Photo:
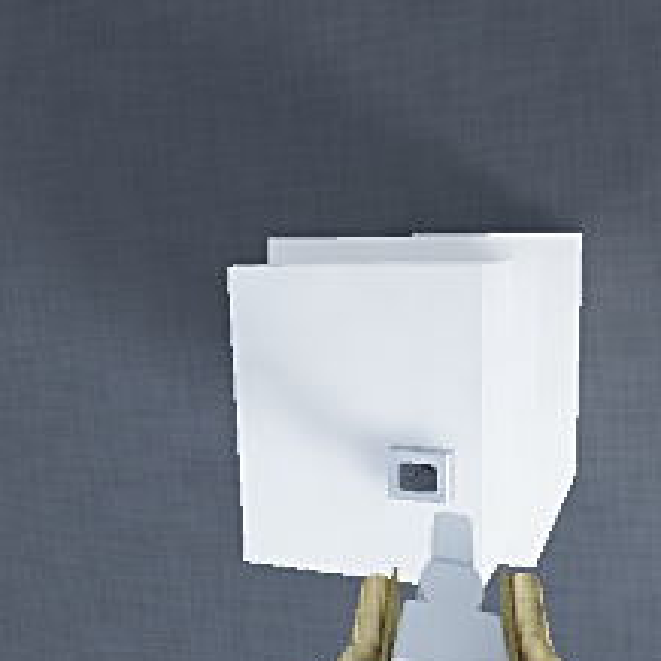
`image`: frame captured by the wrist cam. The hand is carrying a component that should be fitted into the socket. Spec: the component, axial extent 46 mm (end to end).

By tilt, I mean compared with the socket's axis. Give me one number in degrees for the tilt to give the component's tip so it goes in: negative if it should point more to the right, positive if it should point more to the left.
-15°

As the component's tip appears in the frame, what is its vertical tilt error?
Tip tilted up

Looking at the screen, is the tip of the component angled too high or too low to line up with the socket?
Too high

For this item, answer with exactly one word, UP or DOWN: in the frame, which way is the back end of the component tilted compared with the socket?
DOWN

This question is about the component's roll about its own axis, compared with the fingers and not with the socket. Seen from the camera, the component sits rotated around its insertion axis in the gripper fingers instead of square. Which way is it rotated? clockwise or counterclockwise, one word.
clockwise

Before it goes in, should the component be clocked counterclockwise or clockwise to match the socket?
counterclockwise

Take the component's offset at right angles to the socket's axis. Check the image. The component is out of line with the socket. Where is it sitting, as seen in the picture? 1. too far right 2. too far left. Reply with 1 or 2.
1

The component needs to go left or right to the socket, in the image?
Left

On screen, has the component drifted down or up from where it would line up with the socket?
Down

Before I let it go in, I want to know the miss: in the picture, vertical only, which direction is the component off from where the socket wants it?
Down
